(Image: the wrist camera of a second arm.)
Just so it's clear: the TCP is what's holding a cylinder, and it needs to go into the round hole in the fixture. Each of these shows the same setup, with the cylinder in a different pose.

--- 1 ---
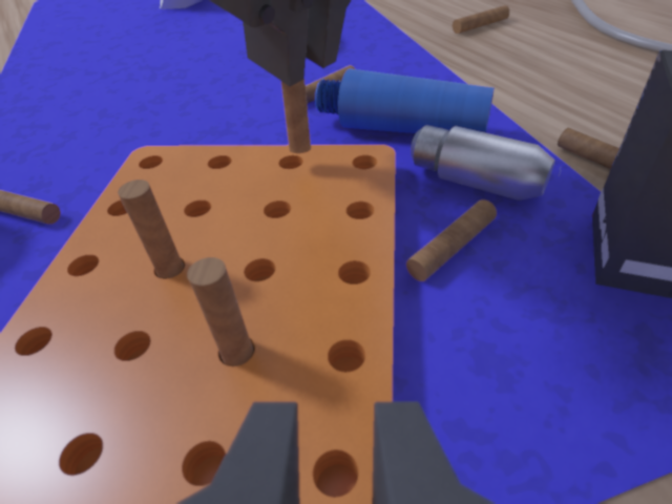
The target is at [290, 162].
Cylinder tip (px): [300, 149]

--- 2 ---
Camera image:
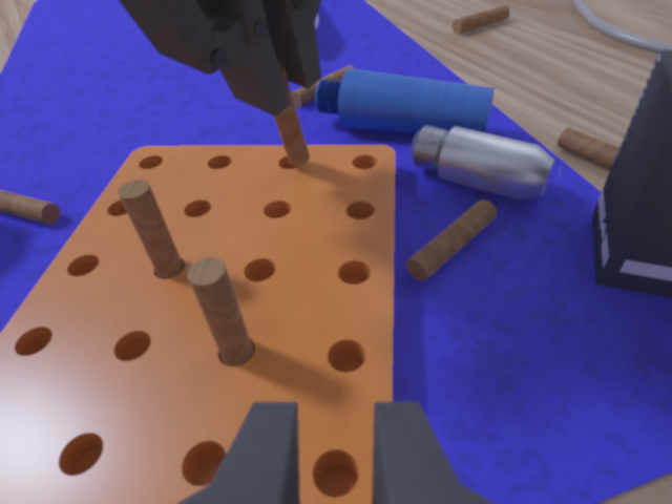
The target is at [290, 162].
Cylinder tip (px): [299, 158]

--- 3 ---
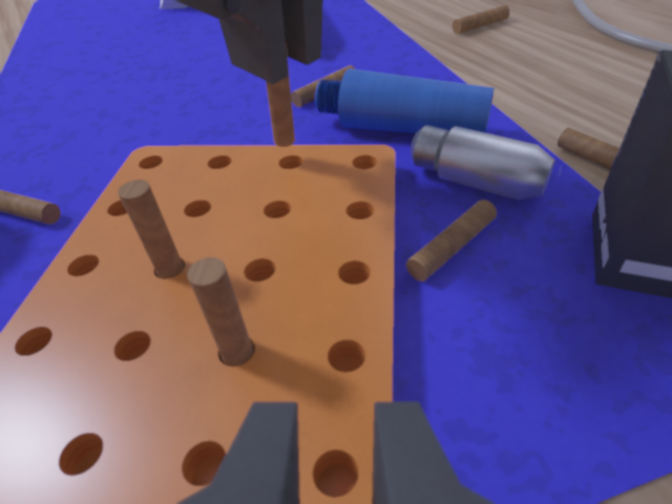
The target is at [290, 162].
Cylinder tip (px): [284, 140]

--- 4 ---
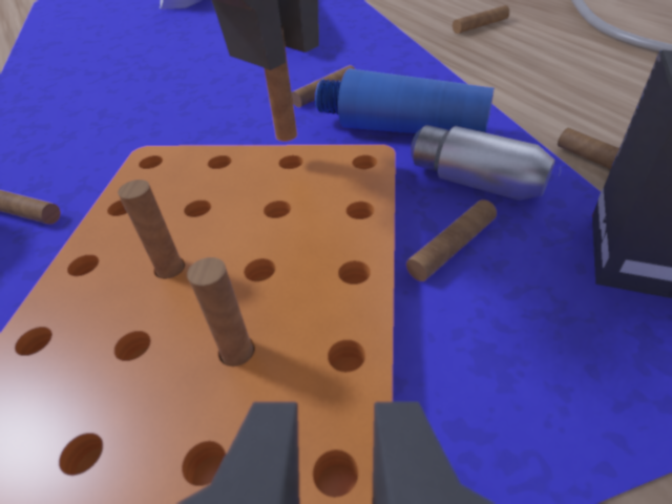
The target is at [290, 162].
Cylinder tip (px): [286, 135]

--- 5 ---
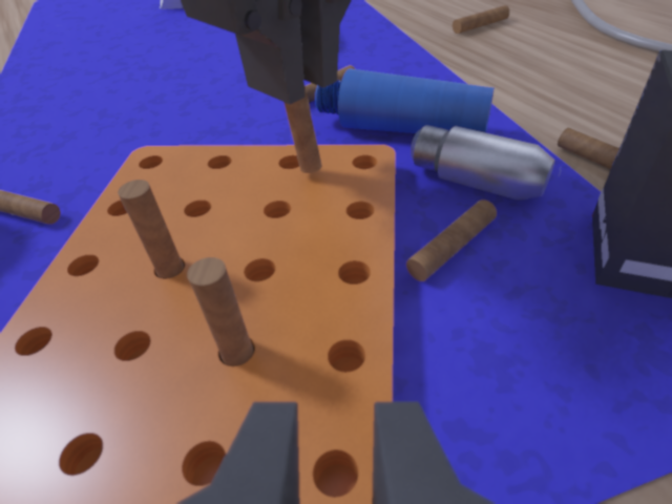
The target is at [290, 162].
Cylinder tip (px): [311, 167]

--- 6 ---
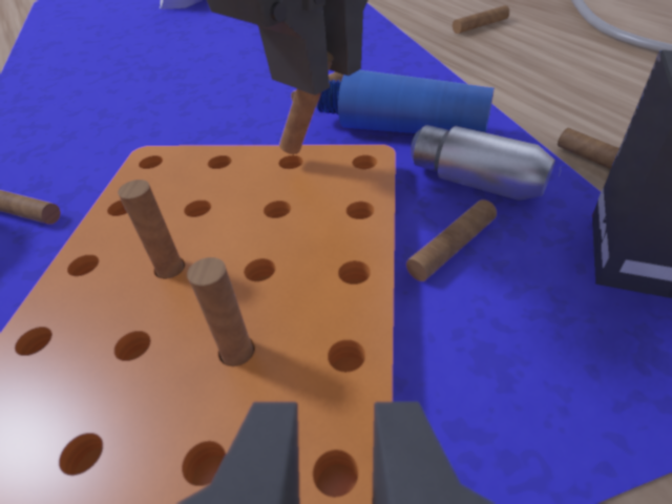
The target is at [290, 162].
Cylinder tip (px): [290, 147]
